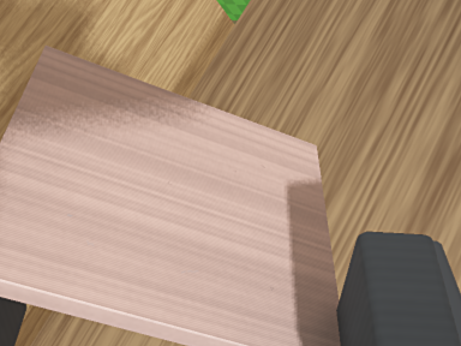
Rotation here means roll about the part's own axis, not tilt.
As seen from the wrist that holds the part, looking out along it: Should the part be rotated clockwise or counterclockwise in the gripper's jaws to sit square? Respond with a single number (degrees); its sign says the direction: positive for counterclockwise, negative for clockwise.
+21.8

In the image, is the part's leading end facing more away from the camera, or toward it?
away

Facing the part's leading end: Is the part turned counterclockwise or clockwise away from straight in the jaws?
counterclockwise
